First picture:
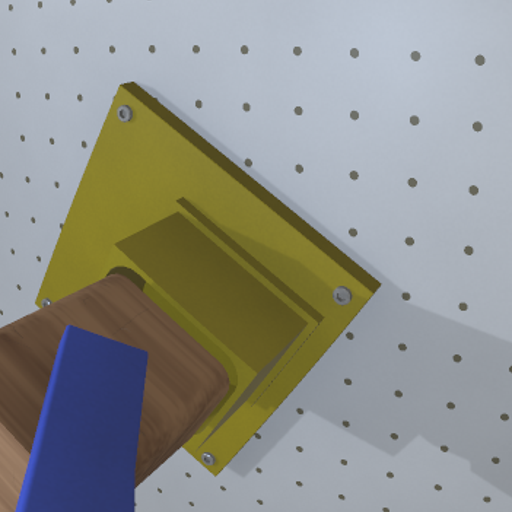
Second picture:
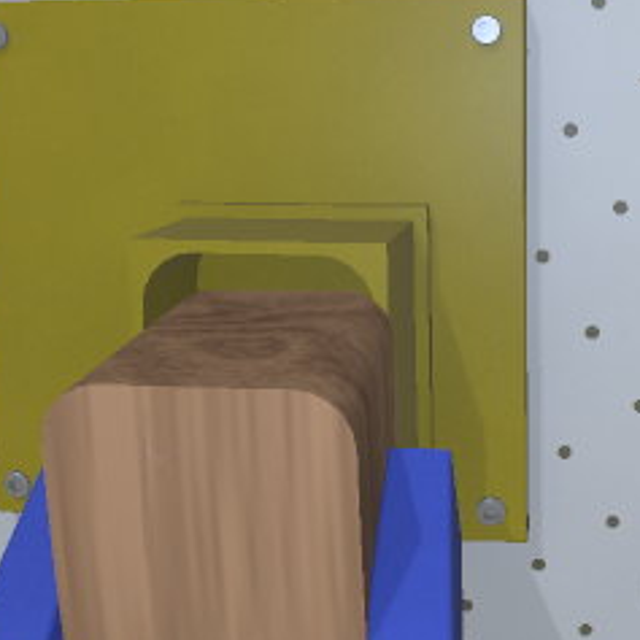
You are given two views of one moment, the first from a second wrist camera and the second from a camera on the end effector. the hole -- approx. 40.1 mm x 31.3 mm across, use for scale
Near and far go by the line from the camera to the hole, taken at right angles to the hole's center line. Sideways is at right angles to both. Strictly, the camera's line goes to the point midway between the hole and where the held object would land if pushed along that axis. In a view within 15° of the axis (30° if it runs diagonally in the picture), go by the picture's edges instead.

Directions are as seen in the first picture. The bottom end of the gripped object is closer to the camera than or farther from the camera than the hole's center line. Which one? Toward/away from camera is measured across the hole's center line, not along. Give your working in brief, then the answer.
The first picture: leading end at [147, 360], hole at [155, 354]
The second picture: leading end at [284, 434], hole at [260, 405]
Let g be the gap along the axis, d the offset away from the first picture's camera, and s the offset downward in the first picture
s ≈ 0.2 mm
In the first picture it looks 2.3 mm out along the axis: 0.76 g + 0.65 d = 2.3
In the second picture it looks 4.6 mm across the axis (right is positive): -0.87 d + 0.49 s = 4.6
Solving: g = 7.5 mm, d = -5.2 mm
So: Closer
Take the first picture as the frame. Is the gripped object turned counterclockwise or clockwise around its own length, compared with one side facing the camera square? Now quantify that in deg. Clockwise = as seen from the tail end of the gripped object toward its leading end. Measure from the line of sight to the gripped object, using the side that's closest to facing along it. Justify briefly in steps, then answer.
Across its leading end, its midline runs from [90, 306] to [208, 416]
Square to the camera, that would run from [100, 293] to [195, 427]
So it's rolled about 16° counterclockwise
So: 16° counterclockwise
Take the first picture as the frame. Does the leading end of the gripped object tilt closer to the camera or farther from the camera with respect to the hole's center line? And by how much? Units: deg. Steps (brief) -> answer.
Leading end at [147, 360]
30 mm back along its center line: [56, 422]
If it were straight, that would be at [53, 430]
The difference has a component of 6.6 px closer to the camera
At about 2.57 px/mm, that's 6.6 / 2.57 = 2.6 mm
Its tail end leans asin(2.6 / 30) = 5° that way, so its leading end points farther from the camera
So: 5° farther
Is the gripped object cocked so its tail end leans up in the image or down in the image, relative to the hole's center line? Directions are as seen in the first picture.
Up
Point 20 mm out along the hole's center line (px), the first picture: [99, 395]
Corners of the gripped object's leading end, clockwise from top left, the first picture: [113, 263], [238, 378], [181, 450], [71, 344]
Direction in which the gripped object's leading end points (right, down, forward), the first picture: [0.46, -0.21, 0.86]
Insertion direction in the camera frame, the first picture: [0.50, -0.28, 0.82]
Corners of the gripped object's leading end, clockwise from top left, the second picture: [168, 289], [391, 290], [400, 571], [186, 566]
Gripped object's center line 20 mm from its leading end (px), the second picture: [257, 485]
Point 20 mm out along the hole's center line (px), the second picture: [217, 450]
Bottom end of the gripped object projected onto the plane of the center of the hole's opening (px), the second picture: [297, 418]
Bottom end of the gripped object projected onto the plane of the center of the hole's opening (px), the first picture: [167, 345]
